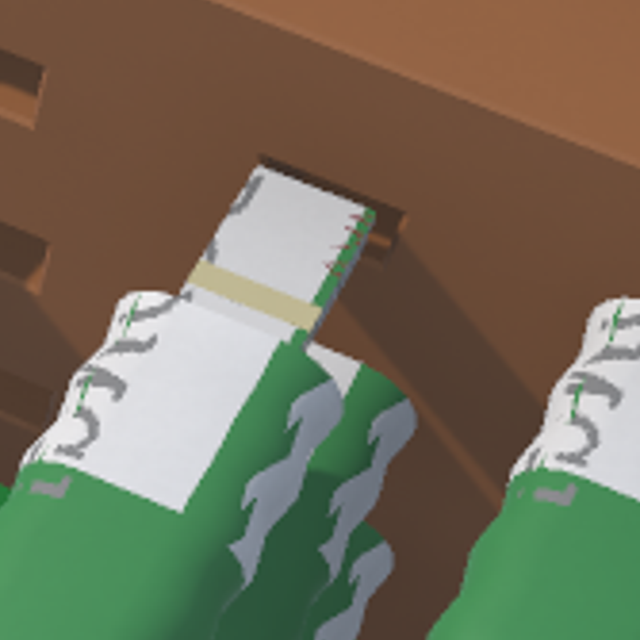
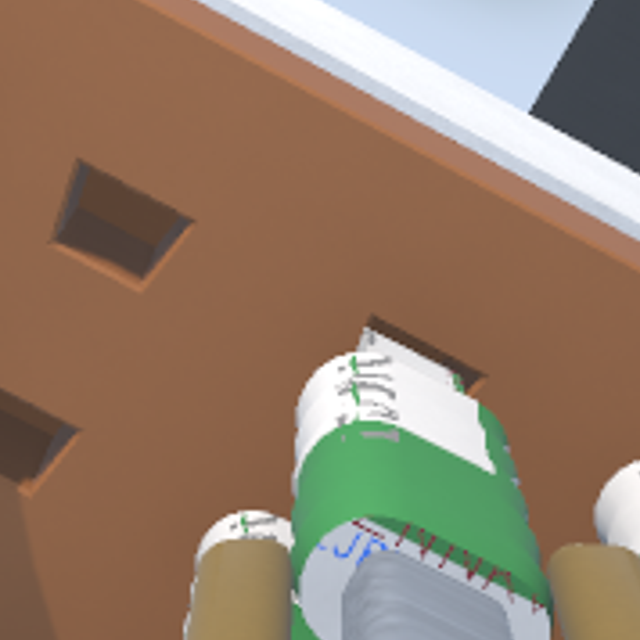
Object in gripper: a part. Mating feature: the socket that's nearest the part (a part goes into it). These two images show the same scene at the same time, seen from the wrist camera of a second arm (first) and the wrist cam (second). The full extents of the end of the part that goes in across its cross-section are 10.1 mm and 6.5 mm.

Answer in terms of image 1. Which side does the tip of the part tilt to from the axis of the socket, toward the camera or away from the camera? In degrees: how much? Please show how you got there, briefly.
Tip at (316, 212)
30 mm back along its center line: (141, 510)
If it were straight, that would be at (141, 510)
The difference has a component of 0.0 px away from the camera
At about 6.33 px/mm, that's 0.0 / 6.33 = 0.0 mm
Its back end leans asin(0.0 / 30) = 0° that way
Final answer: 0 degrees

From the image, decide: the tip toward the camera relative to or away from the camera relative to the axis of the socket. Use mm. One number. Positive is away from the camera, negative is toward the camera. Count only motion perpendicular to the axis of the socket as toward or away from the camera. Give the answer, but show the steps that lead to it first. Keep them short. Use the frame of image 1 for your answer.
Image 1: tip at (316, 212), socket at (330, 216)
Image 2: tip at (395, 379), socket at (407, 383)
Let g be the gap along the axis, d the offset away from image 1's camera, and s the offset to the right in image 1
s ≈ -1.1 mm
In image 1 it looks 0.3 mm out along the axis: 0.83 g + 0.56 d = 0.3
In image 2 it looks -1.0 mm across the axis (right is positive): -0.78 d + 0.62 s = -1.0
Solving: g = 0.1 mm, d = 0.4 mm
Final answer: 0.4

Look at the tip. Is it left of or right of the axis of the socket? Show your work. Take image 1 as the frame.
Tip at (316, 212), socket at (330, 216)
Gap along the axis ≈ 0.1 mm
Pushed straight in, it lands at (316, 211)
Its miss has a component of 14.3 px left
Scale that way ≈ 12.92 px/mm
Offset = 14.3 / 12.92 = 1.1 mm
Final answer: left
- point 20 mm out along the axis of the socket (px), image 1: (217, 410)
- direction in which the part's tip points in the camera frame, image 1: [0.45, -0.74, 0.50]
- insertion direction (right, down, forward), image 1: [0.45, -0.74, 0.50]
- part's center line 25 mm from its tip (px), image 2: (408, 477)
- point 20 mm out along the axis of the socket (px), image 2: (418, 459)
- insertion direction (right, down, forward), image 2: [0.04, -0.25, 0.97]
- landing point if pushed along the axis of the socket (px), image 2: (395, 378)

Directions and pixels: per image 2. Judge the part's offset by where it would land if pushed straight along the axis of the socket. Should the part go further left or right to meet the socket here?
right

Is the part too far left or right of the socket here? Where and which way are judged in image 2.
left
